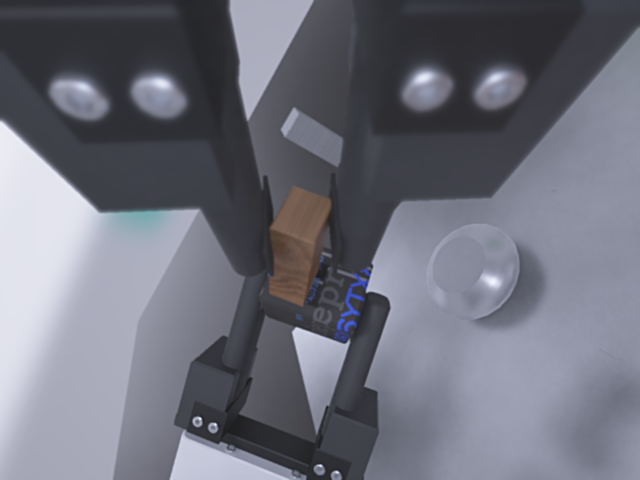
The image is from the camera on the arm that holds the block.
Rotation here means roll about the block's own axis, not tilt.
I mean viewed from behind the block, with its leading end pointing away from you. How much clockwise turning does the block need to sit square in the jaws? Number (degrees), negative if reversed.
-23
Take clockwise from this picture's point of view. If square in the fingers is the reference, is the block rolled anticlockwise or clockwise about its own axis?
clockwise
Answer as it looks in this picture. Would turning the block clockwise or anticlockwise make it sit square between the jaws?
anticlockwise
